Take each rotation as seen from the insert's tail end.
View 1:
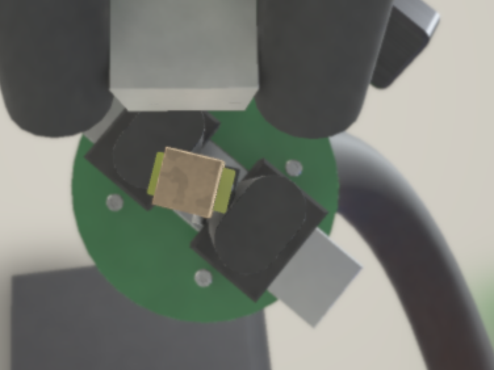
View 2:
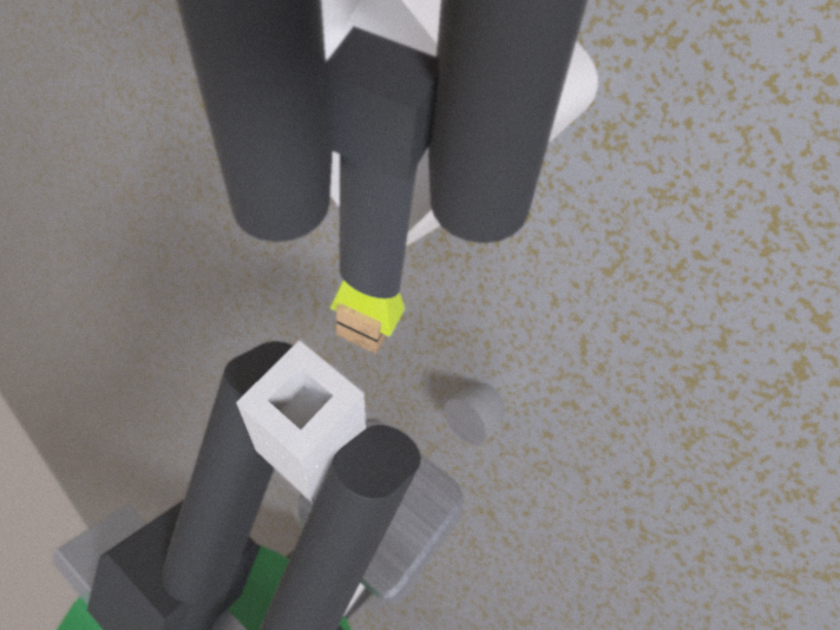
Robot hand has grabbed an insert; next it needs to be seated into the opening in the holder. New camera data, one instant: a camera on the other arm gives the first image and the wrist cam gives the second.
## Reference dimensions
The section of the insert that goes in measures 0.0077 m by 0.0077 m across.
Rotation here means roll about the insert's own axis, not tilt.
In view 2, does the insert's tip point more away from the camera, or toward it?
away
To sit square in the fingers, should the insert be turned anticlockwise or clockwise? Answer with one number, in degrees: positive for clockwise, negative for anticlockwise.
-26
